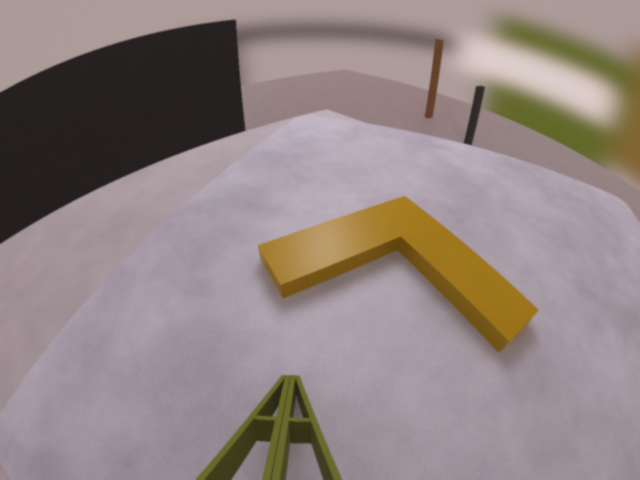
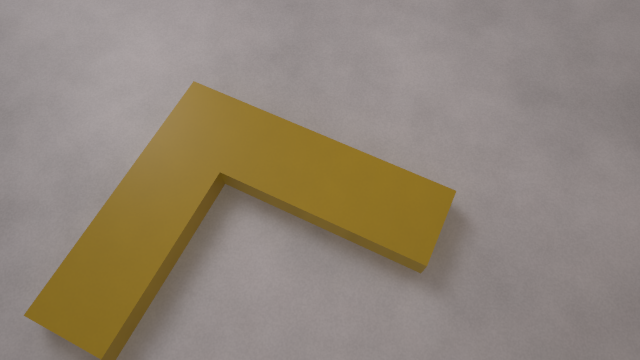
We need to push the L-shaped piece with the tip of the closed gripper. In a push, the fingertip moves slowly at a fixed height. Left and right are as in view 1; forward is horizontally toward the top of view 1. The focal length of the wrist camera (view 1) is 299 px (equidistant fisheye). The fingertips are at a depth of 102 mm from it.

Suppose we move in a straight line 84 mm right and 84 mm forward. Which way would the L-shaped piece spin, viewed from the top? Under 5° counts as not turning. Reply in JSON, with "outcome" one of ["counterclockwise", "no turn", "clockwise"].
{"outcome": "counterclockwise"}
